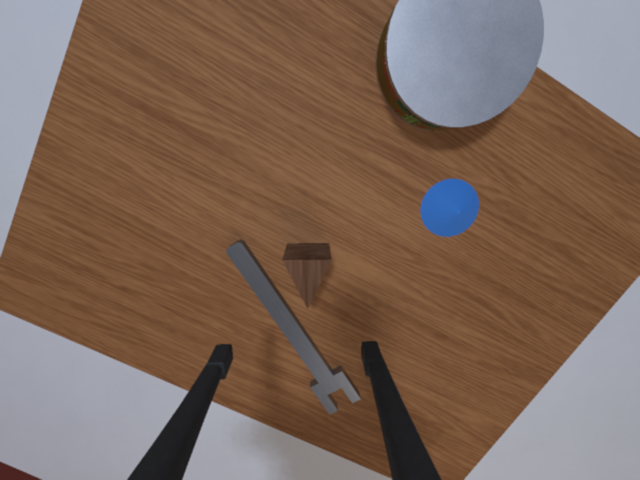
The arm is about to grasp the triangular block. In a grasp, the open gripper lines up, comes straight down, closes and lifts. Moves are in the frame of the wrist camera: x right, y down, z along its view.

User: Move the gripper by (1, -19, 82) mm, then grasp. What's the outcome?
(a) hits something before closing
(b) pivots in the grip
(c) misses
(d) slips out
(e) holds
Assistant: e

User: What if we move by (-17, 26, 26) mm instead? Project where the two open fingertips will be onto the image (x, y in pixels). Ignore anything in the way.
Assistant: (214, 383) and (323, 381)

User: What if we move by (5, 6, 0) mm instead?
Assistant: (243, 364) and (371, 362)

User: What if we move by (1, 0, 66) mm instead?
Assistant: (261, 317) and (350, 315)

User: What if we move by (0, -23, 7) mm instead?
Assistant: (236, 298) and (359, 296)
